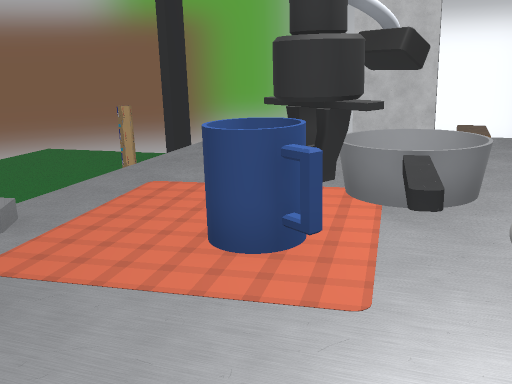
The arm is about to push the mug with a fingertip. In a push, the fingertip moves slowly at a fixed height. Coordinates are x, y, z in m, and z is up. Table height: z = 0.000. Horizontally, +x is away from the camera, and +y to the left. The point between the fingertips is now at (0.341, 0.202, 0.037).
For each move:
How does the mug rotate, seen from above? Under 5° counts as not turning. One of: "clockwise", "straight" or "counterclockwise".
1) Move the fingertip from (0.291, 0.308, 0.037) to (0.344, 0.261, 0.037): clockwise
